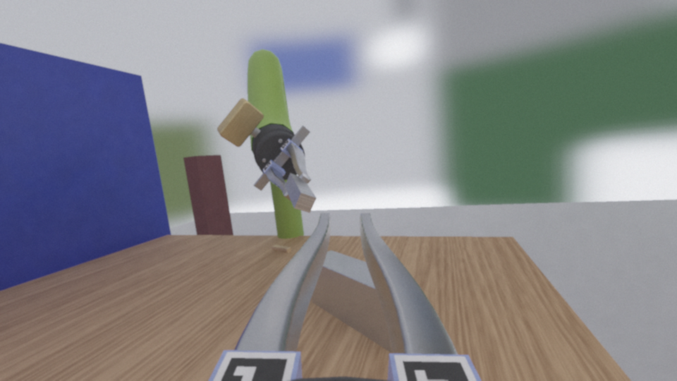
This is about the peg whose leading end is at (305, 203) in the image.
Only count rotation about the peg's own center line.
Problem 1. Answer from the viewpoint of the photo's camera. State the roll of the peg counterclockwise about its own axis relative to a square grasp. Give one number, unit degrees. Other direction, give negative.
17

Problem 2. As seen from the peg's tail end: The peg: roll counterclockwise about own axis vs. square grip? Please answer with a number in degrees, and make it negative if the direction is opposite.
-17

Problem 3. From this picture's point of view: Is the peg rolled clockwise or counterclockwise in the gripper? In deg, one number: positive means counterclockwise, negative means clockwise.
17

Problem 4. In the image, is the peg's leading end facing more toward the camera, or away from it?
toward

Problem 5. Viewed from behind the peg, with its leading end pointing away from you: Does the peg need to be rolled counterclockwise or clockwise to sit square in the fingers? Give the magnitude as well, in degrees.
counterclockwise, 17°
